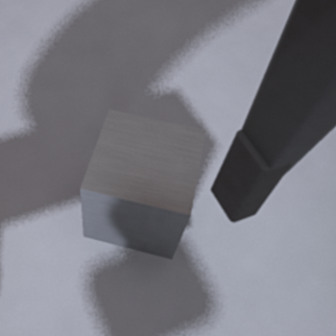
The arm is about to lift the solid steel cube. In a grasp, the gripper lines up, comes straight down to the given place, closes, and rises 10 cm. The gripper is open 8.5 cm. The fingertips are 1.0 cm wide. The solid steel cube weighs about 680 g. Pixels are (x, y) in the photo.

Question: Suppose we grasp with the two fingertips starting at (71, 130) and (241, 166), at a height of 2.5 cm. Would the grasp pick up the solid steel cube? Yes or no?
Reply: Yes
